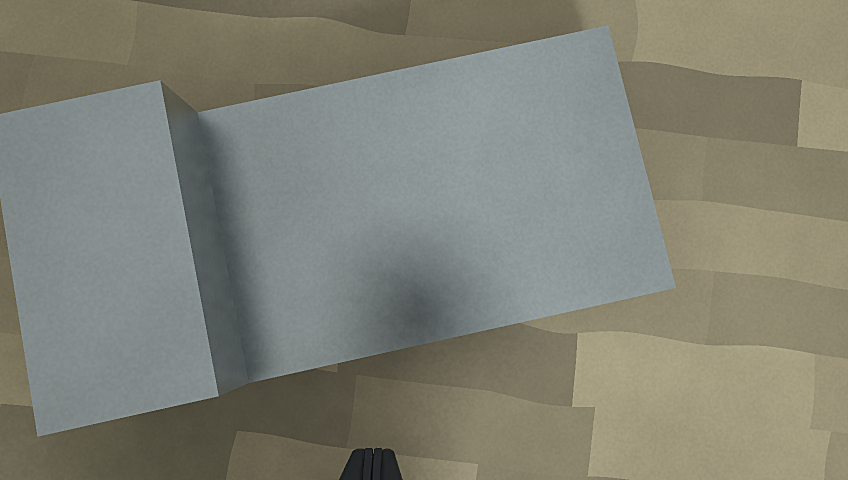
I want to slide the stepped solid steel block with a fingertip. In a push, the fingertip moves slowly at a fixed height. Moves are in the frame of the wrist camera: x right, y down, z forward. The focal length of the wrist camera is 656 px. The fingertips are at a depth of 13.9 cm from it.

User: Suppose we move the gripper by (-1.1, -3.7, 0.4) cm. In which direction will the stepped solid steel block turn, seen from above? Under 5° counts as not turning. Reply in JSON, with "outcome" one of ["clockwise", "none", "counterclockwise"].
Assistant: {"outcome": "none"}

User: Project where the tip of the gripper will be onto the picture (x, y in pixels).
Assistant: (326, 279)

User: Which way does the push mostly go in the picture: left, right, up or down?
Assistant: up
